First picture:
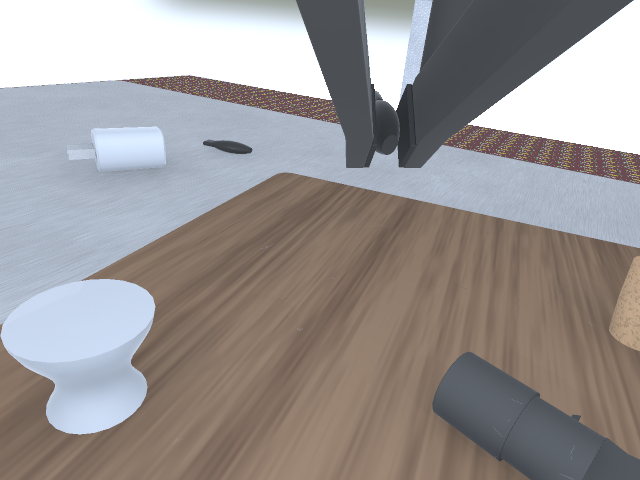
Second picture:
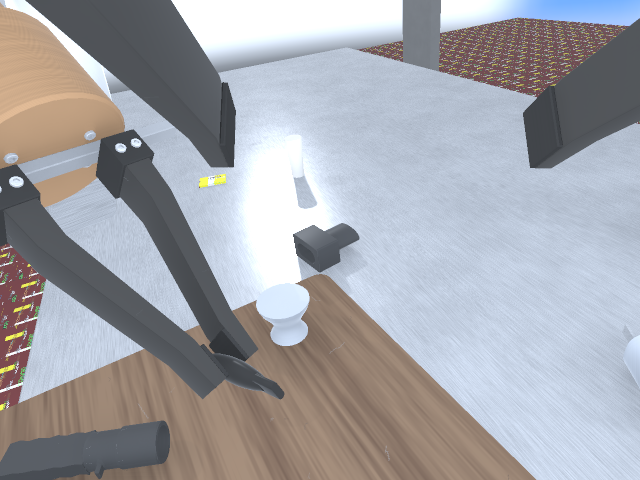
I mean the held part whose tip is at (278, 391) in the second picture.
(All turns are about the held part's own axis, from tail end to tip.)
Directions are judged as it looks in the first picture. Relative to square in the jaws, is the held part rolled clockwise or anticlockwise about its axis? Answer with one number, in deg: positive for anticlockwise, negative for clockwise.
-18.7
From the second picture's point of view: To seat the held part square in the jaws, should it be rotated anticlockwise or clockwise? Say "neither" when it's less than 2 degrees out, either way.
clockwise
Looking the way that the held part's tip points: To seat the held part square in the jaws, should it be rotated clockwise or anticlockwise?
anticlockwise
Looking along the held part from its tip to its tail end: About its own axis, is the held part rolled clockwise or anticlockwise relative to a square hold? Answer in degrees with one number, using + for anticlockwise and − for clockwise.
18.7
